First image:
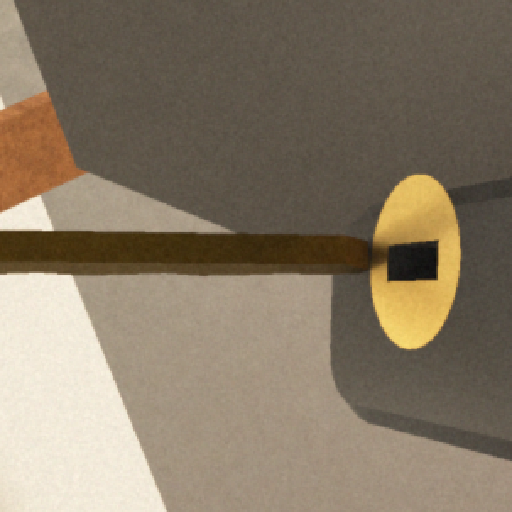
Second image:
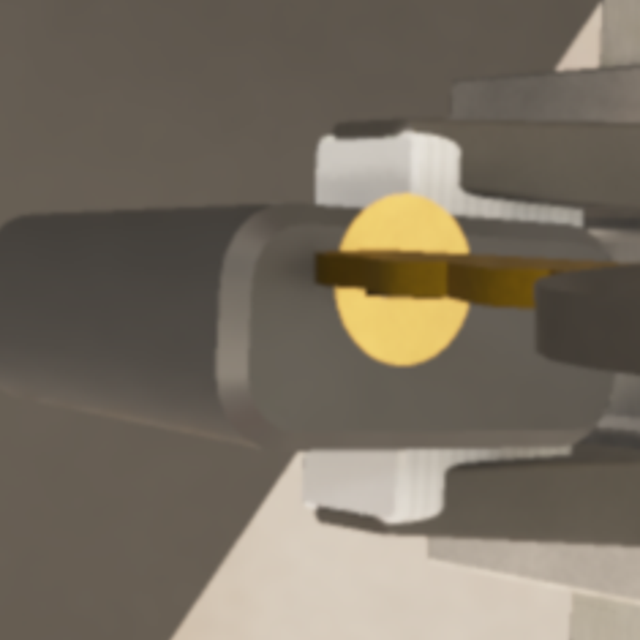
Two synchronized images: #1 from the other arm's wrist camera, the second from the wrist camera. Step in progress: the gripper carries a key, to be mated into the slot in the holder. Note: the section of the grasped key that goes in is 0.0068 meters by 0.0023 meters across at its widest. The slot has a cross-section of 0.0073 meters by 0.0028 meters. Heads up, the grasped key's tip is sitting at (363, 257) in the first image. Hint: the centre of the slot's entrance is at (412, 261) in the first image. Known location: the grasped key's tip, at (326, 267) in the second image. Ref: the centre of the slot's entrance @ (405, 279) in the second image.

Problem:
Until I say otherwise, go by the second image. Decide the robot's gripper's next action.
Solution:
Tilt the key's back end 3° away from the camera, pivoting on its tip. Roll it 7° clockwise, as seen from its back end. Shift the key 0.8 mm down in the image and 7.3 mm away from the camera. Then push it straight in.
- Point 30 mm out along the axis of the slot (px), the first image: (2, 241)
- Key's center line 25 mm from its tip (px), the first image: (55, 254)
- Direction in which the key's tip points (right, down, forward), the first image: [0.97, 0.00, 0.22]
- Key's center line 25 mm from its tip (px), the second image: (560, 285)
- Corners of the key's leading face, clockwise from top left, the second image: (313, 252), (337, 250), (338, 281), (315, 284)
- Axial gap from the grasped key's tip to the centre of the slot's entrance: 0.2 mm
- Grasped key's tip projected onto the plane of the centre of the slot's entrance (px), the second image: (324, 267)
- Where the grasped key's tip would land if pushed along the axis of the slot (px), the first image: (365, 257)
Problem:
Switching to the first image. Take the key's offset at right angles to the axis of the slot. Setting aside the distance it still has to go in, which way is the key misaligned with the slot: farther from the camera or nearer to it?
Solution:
Farther
